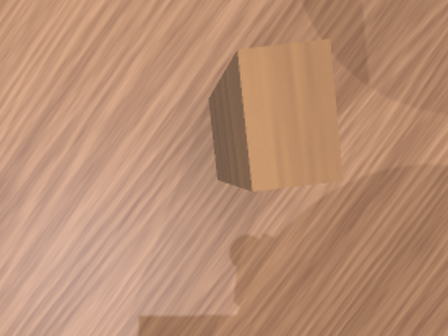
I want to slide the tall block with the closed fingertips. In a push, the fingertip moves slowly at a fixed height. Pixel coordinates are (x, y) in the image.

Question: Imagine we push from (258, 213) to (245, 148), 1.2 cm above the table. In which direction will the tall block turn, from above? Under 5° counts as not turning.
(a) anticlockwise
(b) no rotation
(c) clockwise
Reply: b
